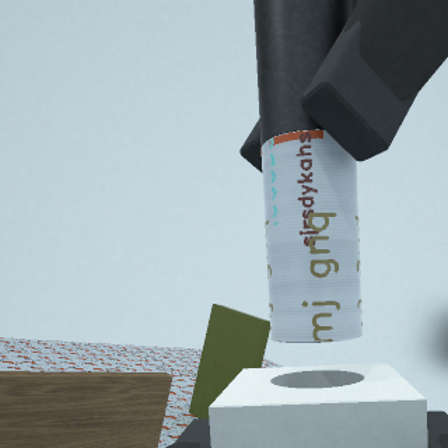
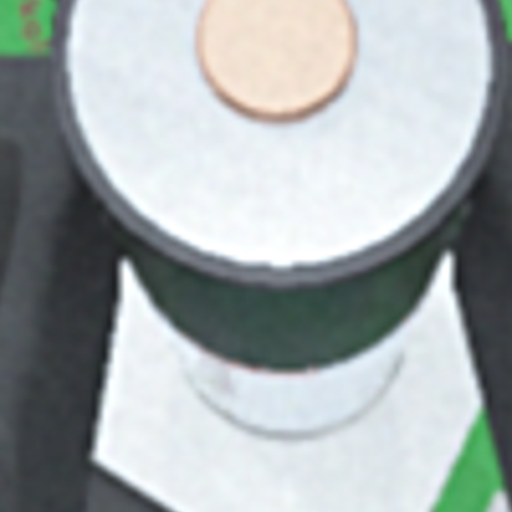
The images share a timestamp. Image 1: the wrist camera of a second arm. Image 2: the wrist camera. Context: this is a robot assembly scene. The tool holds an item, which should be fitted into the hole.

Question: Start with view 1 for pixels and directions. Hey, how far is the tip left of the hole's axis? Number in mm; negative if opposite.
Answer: 0
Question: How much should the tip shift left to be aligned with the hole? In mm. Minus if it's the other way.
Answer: 0
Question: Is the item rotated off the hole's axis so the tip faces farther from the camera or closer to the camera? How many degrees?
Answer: 0 deg
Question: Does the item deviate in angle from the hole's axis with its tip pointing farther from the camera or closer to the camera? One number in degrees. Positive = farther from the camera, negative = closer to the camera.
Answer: 0
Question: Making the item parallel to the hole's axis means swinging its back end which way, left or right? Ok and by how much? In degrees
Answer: 0 deg
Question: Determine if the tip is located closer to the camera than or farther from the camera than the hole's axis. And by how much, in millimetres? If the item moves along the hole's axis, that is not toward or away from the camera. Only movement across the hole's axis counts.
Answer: 0 mm
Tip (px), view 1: x=316, y=338
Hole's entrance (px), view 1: x=317, y=378
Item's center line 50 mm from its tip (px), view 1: x=305, y=75
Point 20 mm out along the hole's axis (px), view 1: x=312, y=278
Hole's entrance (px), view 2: x=288, y=313
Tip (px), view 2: x=286, y=299
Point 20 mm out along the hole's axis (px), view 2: x=287, y=270
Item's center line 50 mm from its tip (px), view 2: x=280, y=138
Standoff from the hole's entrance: 8 mm
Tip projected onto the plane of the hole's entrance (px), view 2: x=286, y=315
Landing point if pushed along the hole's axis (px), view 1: x=318, y=378
